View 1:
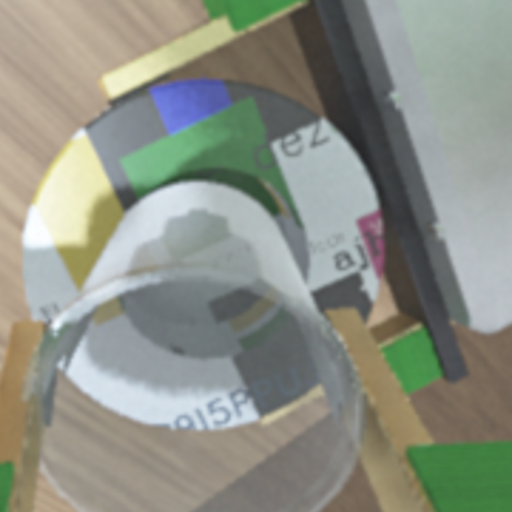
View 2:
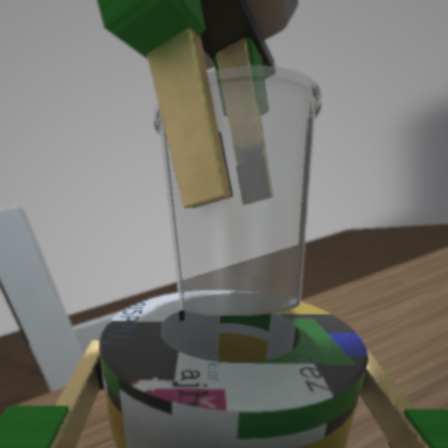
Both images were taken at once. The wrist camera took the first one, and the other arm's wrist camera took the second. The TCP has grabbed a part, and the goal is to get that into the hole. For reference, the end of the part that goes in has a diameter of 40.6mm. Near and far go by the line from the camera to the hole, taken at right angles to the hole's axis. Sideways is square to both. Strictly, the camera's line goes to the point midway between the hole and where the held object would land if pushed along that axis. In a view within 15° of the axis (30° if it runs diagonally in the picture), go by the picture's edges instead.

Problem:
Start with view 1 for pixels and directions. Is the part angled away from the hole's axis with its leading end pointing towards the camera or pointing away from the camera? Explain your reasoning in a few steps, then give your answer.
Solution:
Leading end at (196, 269)
50 mm back along its center line: (190, 395)
If it were straight, that would be at (235, 359)
The difference has a component of 16.4 px away from the camera
At about 5.99 px/mm, that's 16.4 / 5.99 = 2.7 mm
Its rear end leans asin(2.7 / 50) = 3° that way, so its leading end points towards the camera
Final answer: towards

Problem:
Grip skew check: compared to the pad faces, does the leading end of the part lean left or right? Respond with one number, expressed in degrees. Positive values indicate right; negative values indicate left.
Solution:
8

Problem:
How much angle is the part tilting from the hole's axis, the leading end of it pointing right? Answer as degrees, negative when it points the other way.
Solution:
10

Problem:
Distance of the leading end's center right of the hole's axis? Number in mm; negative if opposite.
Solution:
-3.2

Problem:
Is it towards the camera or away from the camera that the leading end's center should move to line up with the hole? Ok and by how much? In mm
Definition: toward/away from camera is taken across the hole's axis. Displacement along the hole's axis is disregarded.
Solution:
away, 3.4 mm

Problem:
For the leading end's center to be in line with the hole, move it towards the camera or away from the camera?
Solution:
away
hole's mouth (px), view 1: (211, 267)
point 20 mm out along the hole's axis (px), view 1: (224, 293)
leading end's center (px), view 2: (238, 303)
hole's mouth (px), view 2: (228, 327)
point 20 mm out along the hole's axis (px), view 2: (231, 270)
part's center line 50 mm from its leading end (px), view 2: (235, 143)
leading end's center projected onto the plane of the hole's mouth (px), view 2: (237, 323)
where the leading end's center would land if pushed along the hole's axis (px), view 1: (193, 261)

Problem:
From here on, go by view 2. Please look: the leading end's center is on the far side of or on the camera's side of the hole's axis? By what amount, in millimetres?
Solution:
far side, 3.7 mm

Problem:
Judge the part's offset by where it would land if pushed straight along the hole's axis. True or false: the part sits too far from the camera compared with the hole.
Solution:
True
